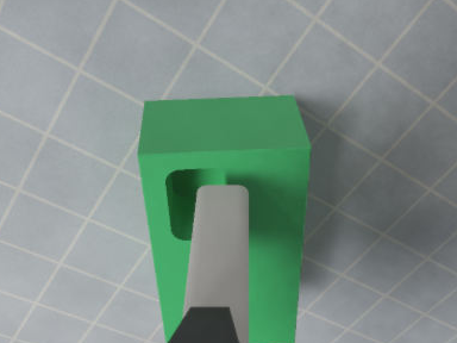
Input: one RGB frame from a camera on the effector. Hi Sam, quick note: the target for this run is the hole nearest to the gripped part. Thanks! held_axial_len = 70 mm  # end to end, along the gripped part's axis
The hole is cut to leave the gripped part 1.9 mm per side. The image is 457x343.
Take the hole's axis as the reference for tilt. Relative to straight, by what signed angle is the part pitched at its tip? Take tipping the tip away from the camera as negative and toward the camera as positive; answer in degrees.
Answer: +2°

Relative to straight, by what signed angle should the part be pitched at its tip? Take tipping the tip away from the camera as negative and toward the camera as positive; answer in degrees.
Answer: -2°

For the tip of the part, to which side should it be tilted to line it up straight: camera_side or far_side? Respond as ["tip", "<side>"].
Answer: ["tip", "far_side"]

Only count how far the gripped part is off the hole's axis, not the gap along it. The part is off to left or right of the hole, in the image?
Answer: Right

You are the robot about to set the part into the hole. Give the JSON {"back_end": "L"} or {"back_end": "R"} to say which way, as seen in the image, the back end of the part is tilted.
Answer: {"back_end": "L"}
